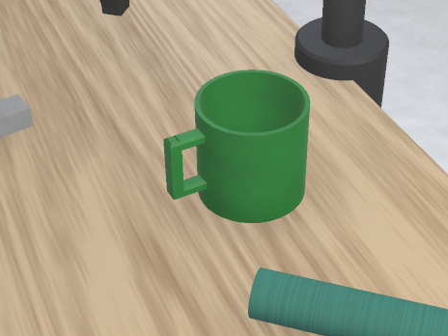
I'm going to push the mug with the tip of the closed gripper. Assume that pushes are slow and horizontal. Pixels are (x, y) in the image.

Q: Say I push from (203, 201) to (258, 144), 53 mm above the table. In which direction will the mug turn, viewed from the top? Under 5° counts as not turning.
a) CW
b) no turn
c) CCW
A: c
